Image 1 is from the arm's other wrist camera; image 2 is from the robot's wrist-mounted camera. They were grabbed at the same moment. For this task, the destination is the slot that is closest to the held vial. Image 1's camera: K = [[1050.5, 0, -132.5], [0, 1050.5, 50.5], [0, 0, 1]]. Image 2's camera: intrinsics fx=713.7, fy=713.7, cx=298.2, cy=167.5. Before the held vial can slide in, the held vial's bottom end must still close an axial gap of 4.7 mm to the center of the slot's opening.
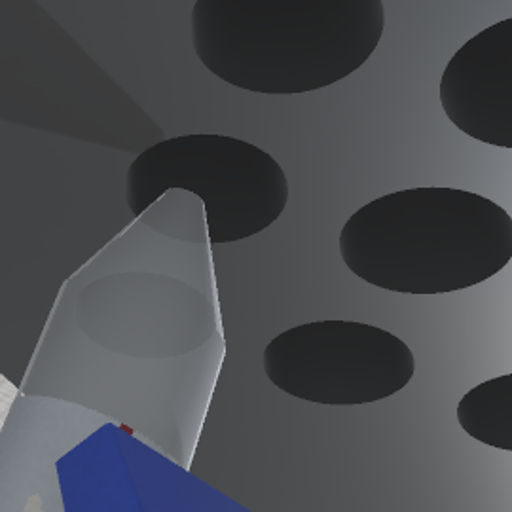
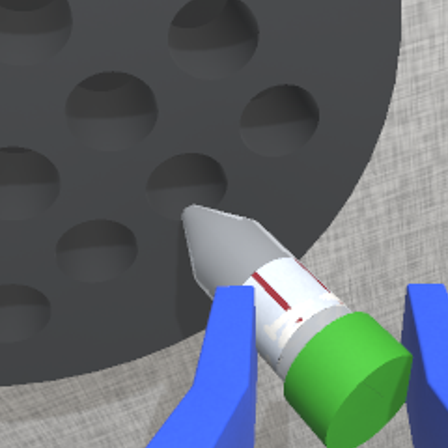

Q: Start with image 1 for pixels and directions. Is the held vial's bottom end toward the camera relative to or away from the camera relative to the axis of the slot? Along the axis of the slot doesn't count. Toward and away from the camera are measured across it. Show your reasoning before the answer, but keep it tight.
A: Image 1: leading end at (184, 199), slot at (204, 191)
Image 2: leading end at (190, 213), slot at (187, 187)
Let g be the gap along the axis, d the offset away from image 1's camera, and s the offset to the right in image 1
s ≈ -2.4 mm
In image 1 it looks 1.0 mm out along the axis: 0.72 g + 0.69 d + 0.01 s = 1.0
In image 2 it looks 6.1 mm out along the axis: 0.6 g - 0.52 d - 0.61 s = 6.1
Solving: g = 4.7 mm, d = -3.5 mm
So: toward

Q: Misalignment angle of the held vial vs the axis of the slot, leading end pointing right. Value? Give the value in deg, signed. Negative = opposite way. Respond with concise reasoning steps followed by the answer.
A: Leading end at (184, 199)
20 mm back along its center line: (132, 343)
If it were straight, that would be at (186, 335)
The difference has a component of 55.6 px left
At about 9.41 px/mm, that's 55.6 / 9.41 = 5.9 mm
Its tail end leans asin(5.9 / 20) = 17° that way, so its leading end points right
So: 17

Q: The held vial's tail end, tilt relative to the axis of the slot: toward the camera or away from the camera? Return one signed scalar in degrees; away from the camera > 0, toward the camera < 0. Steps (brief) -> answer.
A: If it were straight, the held vial would be seen about 47° from end-on
It's seen about 59° from end-on
Its tail end leans 59 - 47 = 12° away from the camera, so its leading end points toward the camera
So: 12
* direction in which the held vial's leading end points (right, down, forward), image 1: [0.45, -0.74, 0.51]
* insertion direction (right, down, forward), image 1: [0.21, -0.63, 0.75]
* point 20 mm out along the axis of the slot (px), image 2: (203, 239)
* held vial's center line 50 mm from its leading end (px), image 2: (321, 350)
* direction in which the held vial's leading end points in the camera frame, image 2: [-0.61, -0.50, 0.62]
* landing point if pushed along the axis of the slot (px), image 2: (187, 201)
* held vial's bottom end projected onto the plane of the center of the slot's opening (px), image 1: (184, 171)
